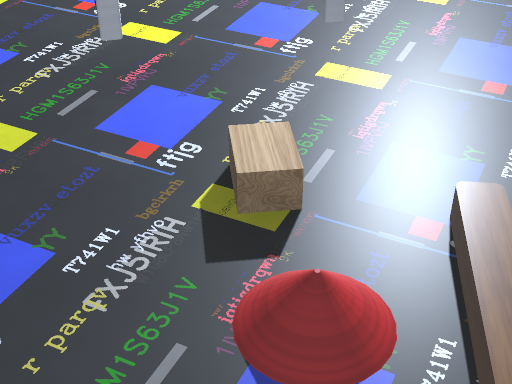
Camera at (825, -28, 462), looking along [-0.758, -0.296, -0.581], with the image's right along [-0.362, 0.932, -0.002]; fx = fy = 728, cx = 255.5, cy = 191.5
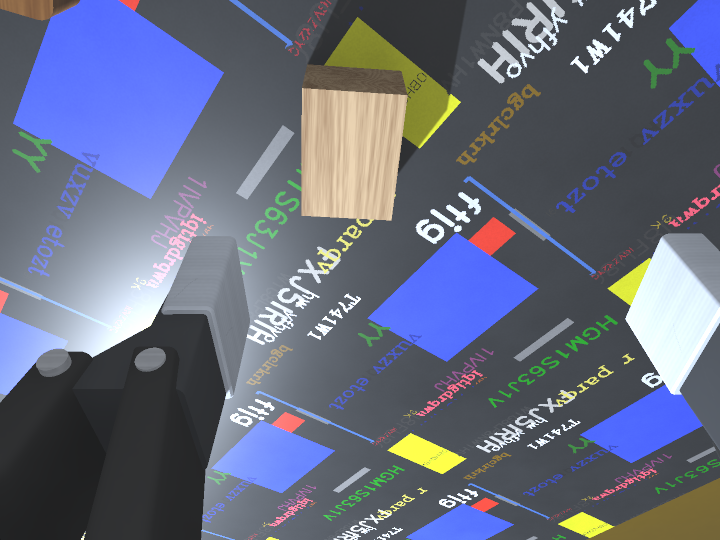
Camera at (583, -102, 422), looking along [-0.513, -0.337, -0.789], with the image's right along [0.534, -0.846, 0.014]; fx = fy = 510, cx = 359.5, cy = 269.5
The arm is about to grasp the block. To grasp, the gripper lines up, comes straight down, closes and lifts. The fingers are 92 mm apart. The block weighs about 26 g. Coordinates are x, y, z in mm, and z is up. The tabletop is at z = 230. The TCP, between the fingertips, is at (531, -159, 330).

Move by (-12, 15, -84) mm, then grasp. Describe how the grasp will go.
It's held firmly, and lifts cleanly.

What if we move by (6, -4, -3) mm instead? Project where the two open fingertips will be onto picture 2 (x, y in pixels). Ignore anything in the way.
(273, 265) and (667, 263)

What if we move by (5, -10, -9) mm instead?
(295, 263) and (667, 261)
